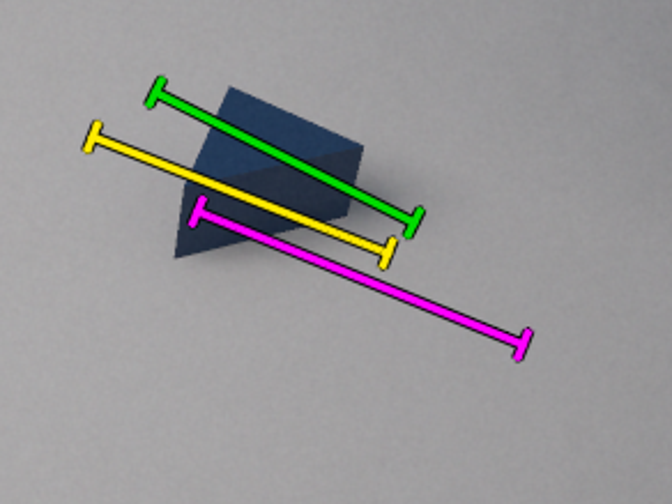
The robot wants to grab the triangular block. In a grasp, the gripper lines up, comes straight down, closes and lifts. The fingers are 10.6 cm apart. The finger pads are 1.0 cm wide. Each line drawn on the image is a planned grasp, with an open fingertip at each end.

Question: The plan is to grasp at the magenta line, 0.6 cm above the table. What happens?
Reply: A finger hits the triangular block on the way in.
